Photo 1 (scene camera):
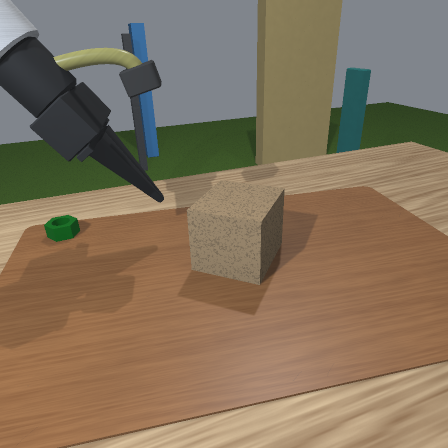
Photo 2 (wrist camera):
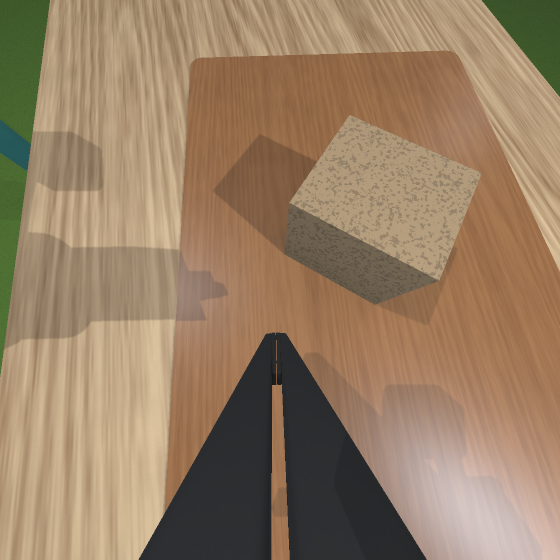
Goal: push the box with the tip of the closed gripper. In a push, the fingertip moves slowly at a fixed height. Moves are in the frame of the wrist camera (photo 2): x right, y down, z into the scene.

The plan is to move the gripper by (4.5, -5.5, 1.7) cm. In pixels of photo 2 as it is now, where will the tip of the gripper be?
(352, 237)

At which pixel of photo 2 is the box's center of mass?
(363, 221)

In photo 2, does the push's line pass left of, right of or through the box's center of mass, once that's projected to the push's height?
Through it

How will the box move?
It slides along with almost no turn.

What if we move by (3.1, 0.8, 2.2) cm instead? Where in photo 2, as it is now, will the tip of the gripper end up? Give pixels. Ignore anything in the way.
(327, 340)

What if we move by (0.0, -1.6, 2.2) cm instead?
(276, 302)
